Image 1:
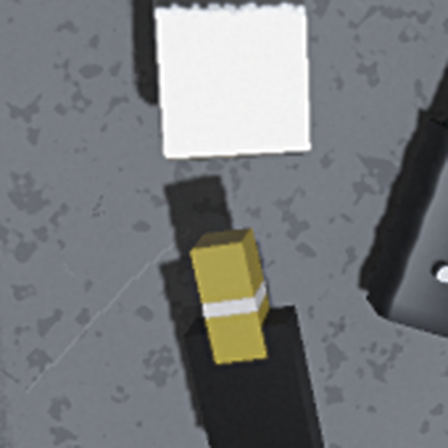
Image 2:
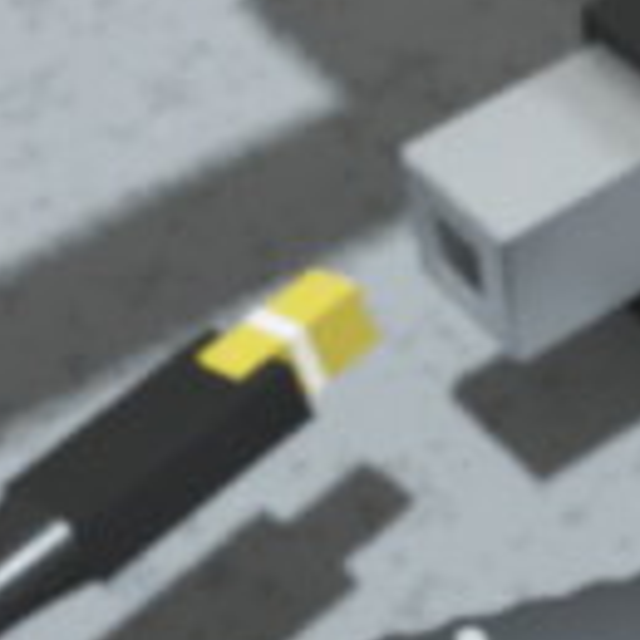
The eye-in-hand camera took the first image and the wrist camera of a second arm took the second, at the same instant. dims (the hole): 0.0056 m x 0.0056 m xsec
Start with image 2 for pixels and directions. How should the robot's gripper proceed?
Tilt the held object's tail end 8° up in the image and 6° away from the camera, pivoting on its tip. Twist it 18° clockwise, as seen from its tail end. Shift the held object 1 mm down in the image and 1 mm toward the camera. Then slide it straight in.
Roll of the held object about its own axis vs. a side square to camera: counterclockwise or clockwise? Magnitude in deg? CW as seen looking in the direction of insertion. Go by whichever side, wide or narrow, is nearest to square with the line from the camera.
Can't tell exactly from this view: somewhere between 62° clockwise and 29° clockwise. I'd look again from closer, or from another side.
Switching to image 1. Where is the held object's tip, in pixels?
[221, 238]
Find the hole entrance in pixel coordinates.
[231, 146]
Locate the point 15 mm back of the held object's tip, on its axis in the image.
[254, 386]
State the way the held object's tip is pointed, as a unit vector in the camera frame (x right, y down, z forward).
[-0.18, -0.95, -0.26]
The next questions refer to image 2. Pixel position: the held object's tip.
[348, 304]
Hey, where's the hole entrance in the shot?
[457, 258]
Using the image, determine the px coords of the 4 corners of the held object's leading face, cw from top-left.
[316, 268], [358, 284], [381, 340], [339, 323]
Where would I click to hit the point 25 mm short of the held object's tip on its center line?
[77, 514]
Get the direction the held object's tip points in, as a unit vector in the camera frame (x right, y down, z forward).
[0.64, -0.49, 0.59]
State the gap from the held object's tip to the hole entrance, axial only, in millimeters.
9 mm
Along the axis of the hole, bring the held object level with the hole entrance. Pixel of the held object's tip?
[447, 248]
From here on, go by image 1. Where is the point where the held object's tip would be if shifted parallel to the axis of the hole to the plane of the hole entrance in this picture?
[217, 147]
